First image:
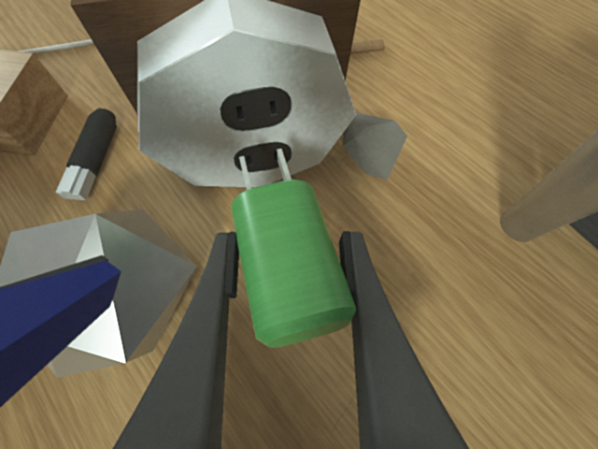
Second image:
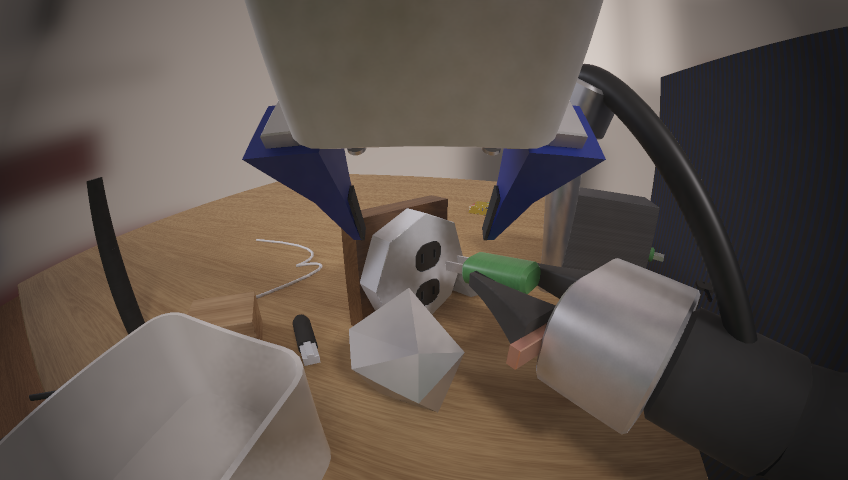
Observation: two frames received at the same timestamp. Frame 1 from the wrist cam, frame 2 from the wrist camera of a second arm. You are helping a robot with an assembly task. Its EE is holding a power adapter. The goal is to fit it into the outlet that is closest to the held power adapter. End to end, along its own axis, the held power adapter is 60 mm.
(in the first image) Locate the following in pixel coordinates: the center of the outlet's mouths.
(256, 110)
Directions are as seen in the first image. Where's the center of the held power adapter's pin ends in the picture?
(261, 158)
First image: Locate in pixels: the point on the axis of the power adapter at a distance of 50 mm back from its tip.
(299, 298)
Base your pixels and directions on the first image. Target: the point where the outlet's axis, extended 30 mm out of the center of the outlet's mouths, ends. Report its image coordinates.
(271, 177)
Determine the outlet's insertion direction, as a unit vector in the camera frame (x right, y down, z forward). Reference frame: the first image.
[-0.21, -0.89, 0.40]
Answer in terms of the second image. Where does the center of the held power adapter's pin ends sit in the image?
(452, 262)
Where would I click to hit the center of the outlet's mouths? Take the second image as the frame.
(428, 256)
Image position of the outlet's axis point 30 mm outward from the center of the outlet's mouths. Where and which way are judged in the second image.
(460, 268)
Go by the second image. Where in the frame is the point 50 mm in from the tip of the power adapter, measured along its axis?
(518, 276)
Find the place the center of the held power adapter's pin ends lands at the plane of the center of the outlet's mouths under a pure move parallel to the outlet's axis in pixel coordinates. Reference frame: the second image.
(426, 252)
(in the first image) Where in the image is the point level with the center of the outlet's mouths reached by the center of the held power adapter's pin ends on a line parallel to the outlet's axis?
(250, 105)
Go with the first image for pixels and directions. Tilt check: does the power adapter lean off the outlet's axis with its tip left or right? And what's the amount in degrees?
left, 3 deg
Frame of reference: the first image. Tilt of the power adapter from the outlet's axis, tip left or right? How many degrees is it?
left, 3 deg
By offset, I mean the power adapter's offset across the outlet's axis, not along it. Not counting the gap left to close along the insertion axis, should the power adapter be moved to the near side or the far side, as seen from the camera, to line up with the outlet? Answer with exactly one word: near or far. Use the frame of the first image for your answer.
far
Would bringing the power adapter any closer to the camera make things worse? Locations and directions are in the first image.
Yes
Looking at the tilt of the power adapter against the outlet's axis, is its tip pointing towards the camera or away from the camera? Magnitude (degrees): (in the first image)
away, 7 deg
